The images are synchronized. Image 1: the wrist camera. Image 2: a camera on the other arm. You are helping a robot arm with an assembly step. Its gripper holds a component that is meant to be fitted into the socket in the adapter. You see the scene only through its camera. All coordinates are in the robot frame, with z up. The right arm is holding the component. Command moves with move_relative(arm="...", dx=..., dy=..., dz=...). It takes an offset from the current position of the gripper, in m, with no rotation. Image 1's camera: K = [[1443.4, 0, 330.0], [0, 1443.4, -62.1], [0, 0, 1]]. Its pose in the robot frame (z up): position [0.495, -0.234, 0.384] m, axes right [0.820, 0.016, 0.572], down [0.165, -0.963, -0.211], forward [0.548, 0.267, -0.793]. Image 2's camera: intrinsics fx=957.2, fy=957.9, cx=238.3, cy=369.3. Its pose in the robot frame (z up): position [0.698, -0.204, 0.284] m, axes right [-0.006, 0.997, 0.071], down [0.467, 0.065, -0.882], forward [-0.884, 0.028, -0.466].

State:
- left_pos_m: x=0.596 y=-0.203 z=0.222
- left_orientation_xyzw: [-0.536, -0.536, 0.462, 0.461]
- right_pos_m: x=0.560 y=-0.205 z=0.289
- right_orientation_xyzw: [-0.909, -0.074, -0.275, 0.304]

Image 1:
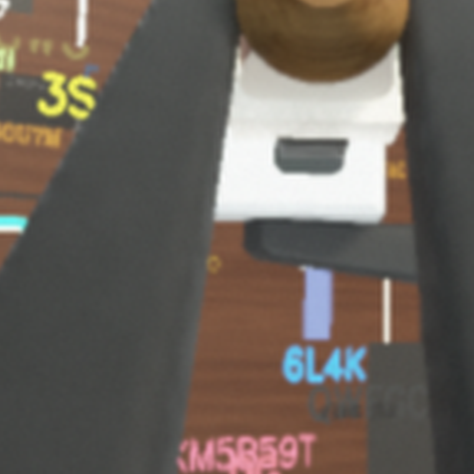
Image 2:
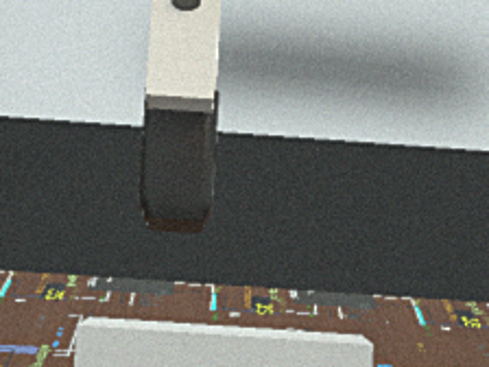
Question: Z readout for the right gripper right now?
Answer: 0.289 m

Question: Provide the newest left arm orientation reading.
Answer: [-0.536, -0.536, 0.462, 0.461]

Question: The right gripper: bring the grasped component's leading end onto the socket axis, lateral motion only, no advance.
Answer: move_relative(arm="right", dx=0.000, dy=0.000, dz=0.000)

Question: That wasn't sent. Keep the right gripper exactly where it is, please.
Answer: move_relative(arm="right", dx=0.000, dy=0.000, dz=0.000)
